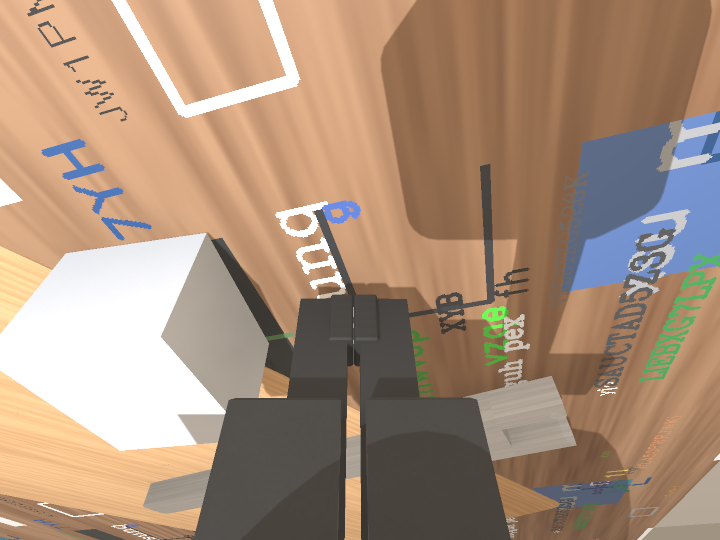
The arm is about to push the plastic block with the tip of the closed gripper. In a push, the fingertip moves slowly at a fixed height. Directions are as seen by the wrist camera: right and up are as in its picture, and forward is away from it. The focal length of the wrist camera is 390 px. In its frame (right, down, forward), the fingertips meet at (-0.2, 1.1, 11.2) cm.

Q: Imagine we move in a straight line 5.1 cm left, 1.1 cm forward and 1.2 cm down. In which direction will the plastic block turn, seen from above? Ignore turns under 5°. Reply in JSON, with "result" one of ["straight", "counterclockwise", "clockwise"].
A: {"result": "clockwise"}
